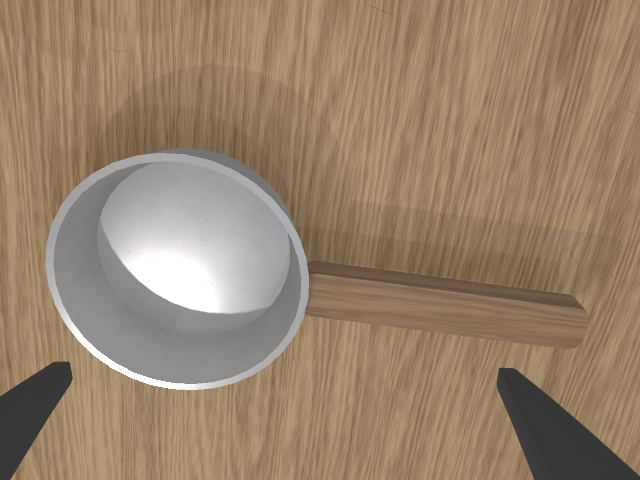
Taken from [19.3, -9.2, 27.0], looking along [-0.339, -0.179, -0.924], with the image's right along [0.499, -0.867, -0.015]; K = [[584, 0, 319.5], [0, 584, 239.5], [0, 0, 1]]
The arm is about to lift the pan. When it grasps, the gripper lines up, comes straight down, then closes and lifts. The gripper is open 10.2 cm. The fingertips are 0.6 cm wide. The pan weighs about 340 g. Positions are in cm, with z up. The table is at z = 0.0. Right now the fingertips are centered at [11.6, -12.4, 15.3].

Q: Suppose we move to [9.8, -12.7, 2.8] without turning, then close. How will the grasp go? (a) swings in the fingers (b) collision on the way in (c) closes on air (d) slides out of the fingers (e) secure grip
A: a

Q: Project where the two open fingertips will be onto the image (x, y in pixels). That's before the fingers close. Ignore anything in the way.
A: [177, 238] and [405, 241]

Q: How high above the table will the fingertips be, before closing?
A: 2.8 cm
